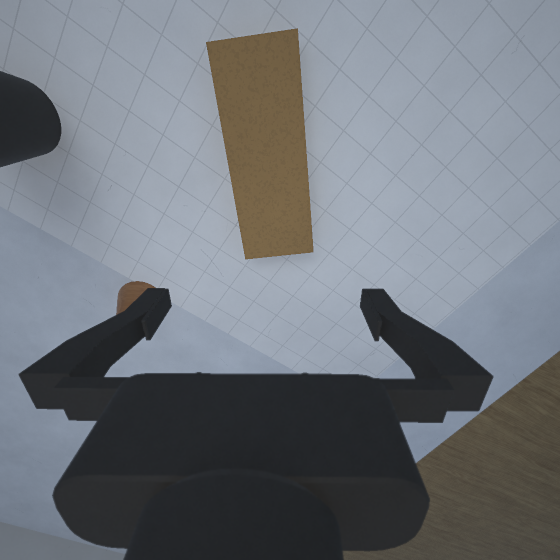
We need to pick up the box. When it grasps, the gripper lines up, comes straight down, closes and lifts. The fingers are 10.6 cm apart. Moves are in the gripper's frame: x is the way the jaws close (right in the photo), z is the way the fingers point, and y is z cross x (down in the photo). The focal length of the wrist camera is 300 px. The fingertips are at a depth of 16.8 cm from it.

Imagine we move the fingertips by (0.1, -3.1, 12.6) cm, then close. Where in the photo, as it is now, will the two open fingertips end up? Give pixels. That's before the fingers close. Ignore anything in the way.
(213, 195) and (333, 195)

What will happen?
It's held firmly, and lifts cleanly.

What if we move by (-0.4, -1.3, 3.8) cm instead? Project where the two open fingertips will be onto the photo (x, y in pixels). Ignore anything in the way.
(180, 250) and (342, 250)

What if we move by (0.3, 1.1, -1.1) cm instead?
(172, 323) and (367, 324)

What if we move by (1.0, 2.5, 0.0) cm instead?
(194, 334) and (373, 334)

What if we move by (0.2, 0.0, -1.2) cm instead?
(167, 308) and (369, 308)
